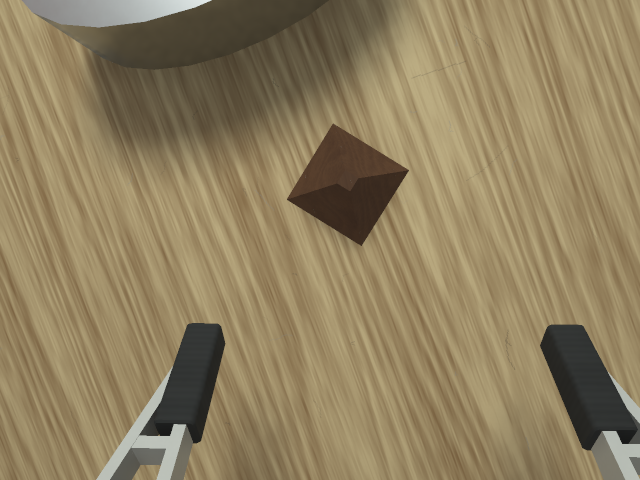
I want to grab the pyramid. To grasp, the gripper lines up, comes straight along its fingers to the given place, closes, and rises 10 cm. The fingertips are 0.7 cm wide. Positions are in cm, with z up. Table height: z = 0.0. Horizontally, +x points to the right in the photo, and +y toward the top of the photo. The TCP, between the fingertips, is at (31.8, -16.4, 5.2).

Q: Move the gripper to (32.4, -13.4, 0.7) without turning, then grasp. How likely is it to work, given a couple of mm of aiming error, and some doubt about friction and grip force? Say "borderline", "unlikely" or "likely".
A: unlikely
